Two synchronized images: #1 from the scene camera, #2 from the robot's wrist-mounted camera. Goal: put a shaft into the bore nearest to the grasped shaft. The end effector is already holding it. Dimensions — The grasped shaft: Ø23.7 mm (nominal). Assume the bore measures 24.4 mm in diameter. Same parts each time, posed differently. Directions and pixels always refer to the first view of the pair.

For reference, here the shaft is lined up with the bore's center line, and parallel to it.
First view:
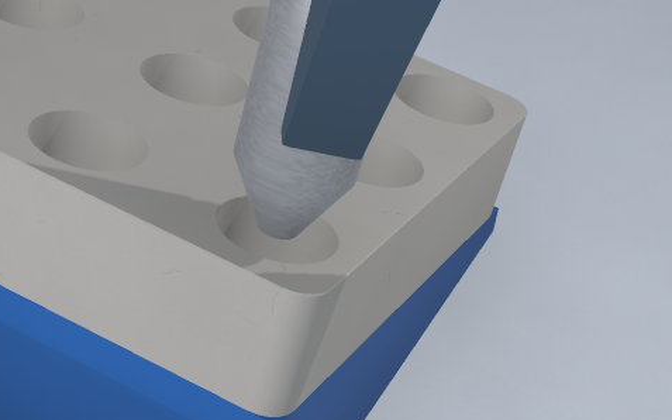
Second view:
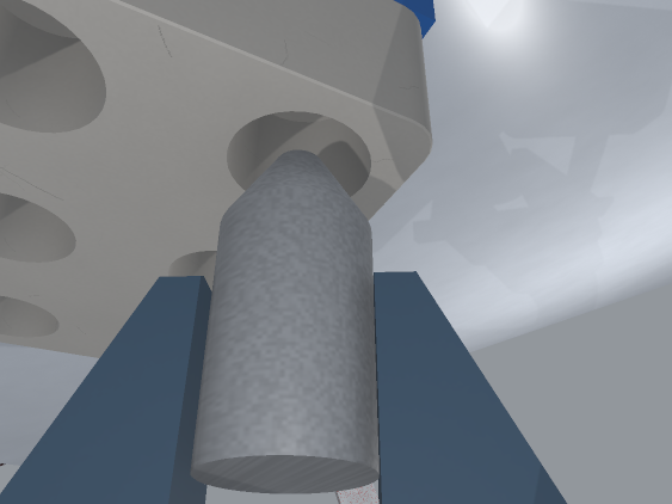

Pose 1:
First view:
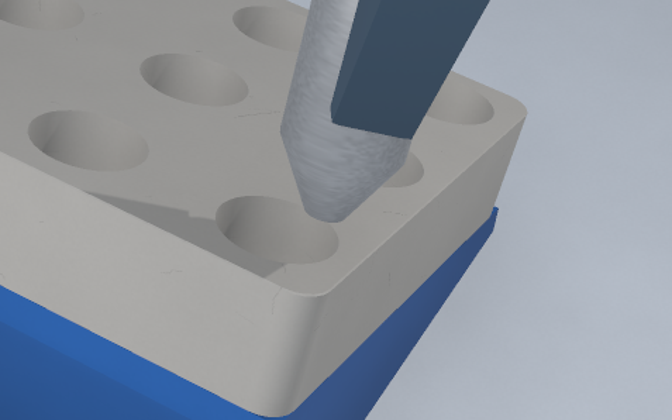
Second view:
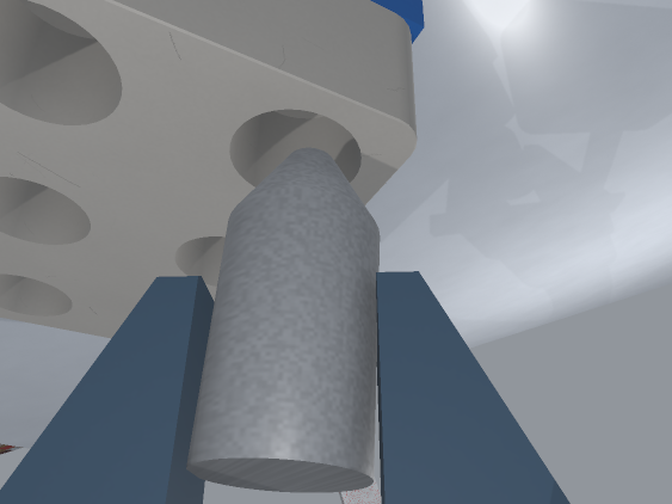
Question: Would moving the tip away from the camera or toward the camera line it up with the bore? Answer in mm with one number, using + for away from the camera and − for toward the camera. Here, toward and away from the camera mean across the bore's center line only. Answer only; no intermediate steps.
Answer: 2.4
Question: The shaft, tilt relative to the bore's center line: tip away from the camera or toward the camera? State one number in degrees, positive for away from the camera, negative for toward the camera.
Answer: -1.7
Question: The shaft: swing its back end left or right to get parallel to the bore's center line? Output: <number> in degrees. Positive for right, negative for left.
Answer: 1.1
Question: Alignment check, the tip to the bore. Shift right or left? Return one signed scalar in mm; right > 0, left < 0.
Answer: -7.8

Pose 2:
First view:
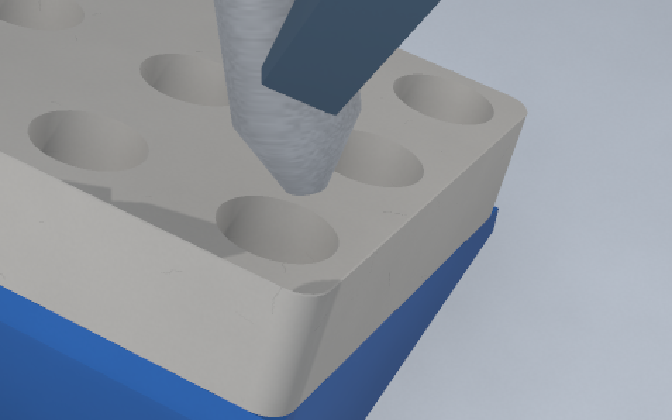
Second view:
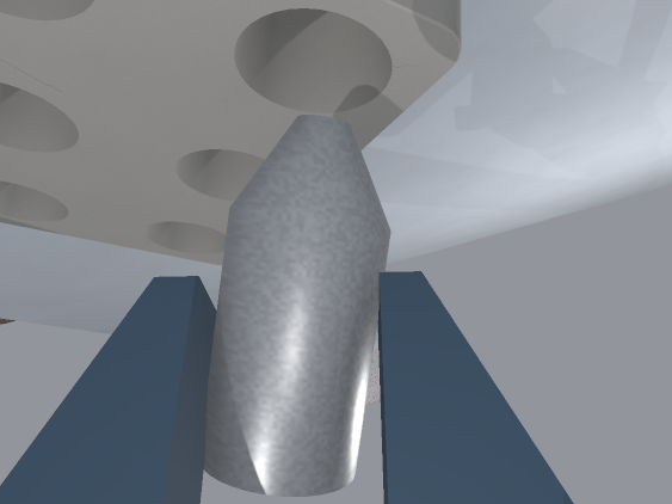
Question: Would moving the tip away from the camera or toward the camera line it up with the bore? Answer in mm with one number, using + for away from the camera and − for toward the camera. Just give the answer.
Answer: 2.1
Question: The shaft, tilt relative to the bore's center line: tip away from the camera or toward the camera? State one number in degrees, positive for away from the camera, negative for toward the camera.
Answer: -2.6
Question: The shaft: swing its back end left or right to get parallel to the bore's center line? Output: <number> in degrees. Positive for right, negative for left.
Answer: 21.5
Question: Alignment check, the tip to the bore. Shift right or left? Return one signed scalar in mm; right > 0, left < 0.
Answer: -3.1

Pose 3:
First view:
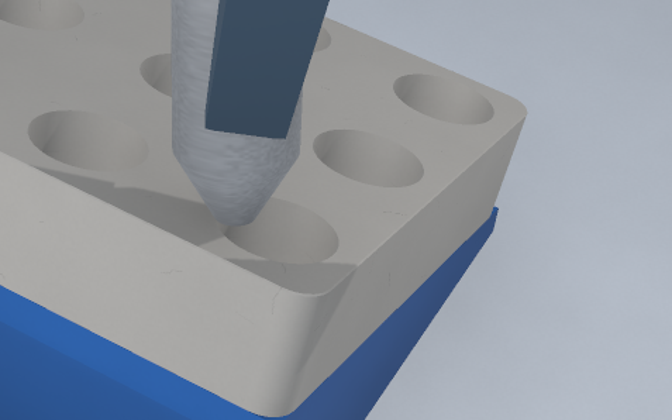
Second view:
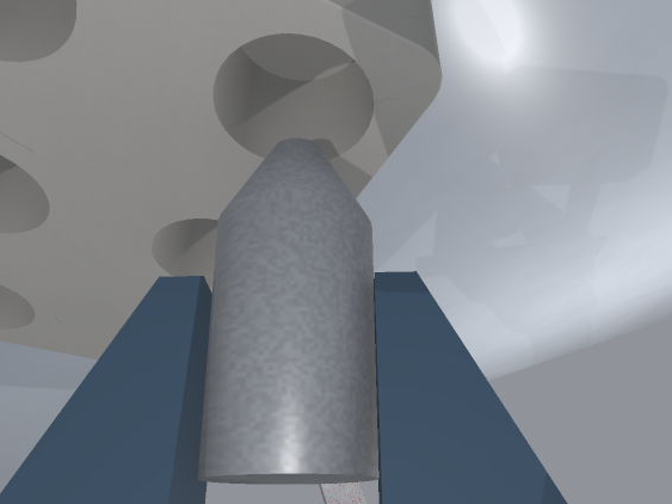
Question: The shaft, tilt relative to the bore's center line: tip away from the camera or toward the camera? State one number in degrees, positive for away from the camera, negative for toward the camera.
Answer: 1.7
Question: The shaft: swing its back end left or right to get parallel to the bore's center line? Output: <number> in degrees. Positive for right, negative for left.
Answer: 11.7
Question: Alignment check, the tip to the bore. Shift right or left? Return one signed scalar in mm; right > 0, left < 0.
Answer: 8.4

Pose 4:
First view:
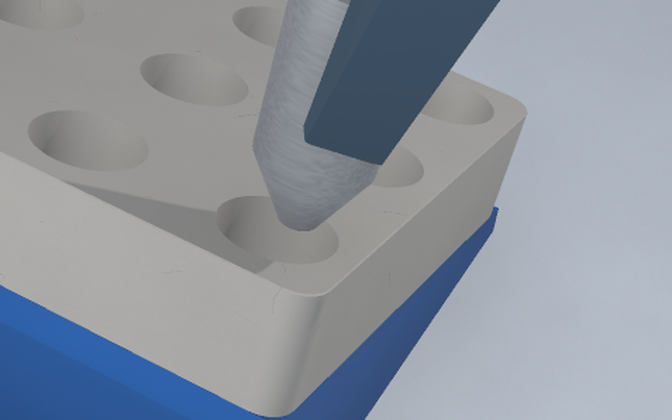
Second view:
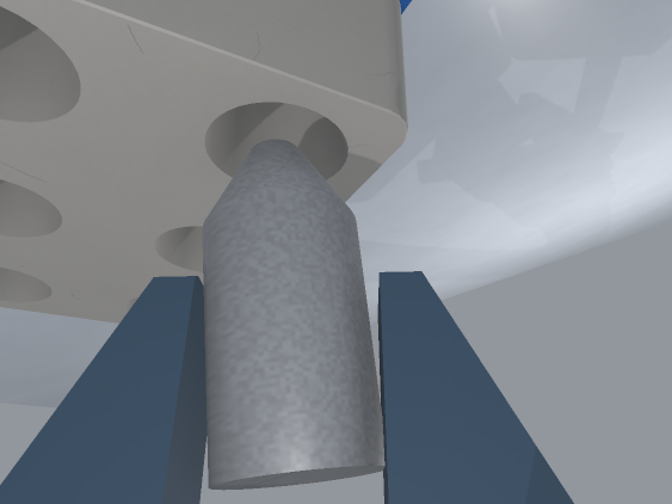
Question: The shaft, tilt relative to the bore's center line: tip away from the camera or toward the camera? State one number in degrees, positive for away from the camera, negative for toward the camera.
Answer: 5.9
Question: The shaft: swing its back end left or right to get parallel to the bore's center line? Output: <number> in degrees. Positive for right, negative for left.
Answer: 0.2
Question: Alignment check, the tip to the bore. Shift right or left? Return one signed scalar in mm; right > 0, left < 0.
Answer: -3.3

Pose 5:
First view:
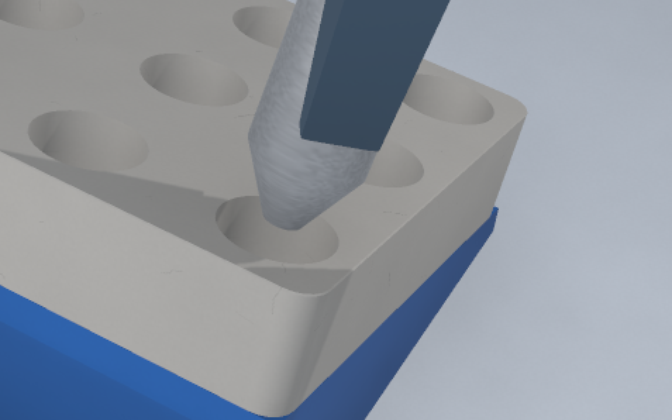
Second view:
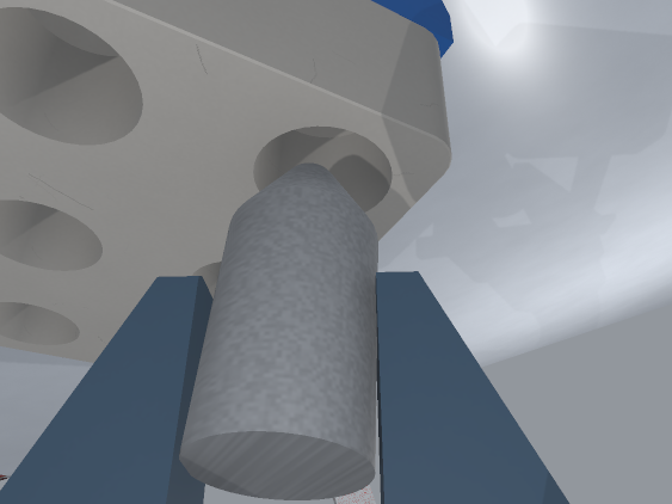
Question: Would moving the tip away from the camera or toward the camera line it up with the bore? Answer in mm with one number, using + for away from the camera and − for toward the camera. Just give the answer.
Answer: -2.1
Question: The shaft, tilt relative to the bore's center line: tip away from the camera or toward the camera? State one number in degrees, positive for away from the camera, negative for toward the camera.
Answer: -2.9
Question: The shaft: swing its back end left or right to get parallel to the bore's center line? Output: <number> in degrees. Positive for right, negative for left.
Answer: -5.5
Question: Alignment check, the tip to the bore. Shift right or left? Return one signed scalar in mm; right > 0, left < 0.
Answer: -0.4
